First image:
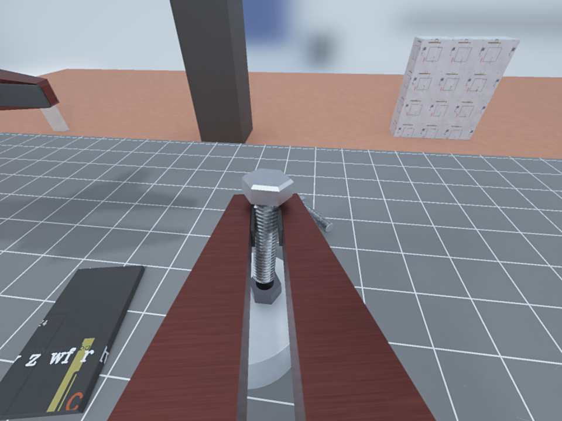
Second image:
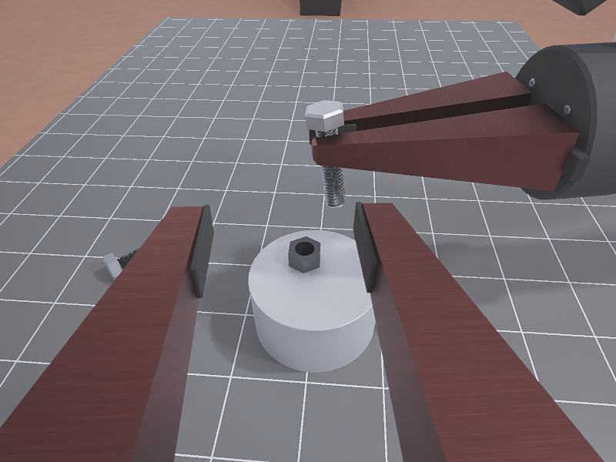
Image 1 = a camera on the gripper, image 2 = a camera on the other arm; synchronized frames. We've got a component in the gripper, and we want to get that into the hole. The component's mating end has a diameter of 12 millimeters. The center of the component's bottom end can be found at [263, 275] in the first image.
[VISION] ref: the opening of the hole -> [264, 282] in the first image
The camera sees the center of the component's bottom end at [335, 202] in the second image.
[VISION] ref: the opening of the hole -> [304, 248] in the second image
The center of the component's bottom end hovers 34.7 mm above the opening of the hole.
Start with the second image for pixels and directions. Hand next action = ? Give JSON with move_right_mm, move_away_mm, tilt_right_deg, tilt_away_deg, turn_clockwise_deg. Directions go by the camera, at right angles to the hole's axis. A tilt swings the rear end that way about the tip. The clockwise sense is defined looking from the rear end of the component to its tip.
{"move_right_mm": -18.8, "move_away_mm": -3.2, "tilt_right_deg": 7, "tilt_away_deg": -4, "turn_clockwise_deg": 0}

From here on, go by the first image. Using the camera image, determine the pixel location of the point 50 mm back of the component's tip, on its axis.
[267, 194]

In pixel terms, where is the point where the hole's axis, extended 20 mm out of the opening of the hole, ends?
[263, 264]

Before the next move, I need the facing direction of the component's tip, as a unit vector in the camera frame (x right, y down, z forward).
[-0.07, 0.84, 0.54]

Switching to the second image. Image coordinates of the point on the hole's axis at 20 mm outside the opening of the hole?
[303, 225]

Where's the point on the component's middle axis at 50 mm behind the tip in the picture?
[325, 122]

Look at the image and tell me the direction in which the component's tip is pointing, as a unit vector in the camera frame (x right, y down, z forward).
[0.14, 0.77, 0.62]

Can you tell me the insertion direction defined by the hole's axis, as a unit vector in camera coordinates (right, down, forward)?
[0.02, 0.73, 0.68]

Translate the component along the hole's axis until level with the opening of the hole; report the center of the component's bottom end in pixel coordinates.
[334, 245]

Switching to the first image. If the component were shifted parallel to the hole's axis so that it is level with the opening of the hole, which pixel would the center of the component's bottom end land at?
[266, 308]

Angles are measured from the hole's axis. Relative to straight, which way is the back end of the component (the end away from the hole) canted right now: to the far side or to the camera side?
Far side

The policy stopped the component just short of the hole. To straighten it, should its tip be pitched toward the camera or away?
Its tip should be pitched away from the camera.
